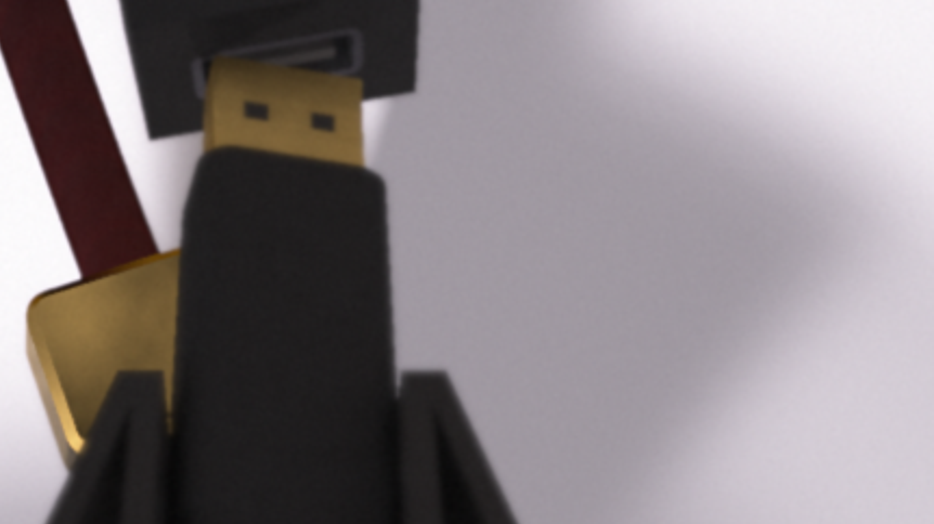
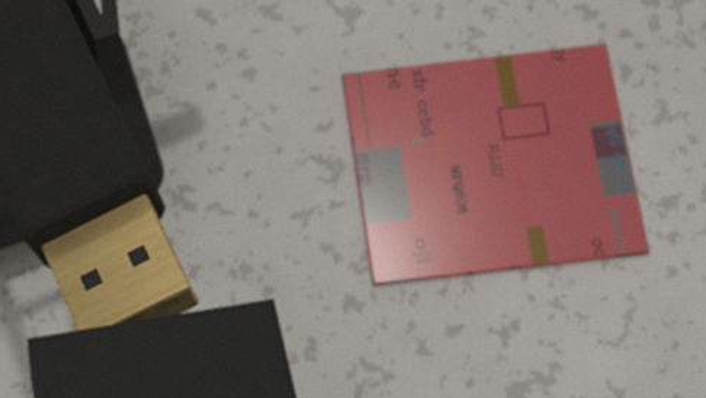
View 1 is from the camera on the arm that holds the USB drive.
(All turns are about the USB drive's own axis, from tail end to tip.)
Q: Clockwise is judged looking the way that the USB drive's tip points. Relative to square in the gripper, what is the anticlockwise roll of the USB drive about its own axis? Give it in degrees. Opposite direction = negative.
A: -13
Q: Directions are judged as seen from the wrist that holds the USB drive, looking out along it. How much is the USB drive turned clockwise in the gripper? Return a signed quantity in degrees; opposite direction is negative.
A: 13
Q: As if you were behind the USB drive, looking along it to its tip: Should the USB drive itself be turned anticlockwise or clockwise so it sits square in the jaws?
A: Anticlockwise
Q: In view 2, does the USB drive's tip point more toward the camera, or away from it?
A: Toward
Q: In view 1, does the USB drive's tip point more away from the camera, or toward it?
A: Away
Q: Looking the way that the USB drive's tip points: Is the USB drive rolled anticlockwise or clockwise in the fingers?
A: Clockwise
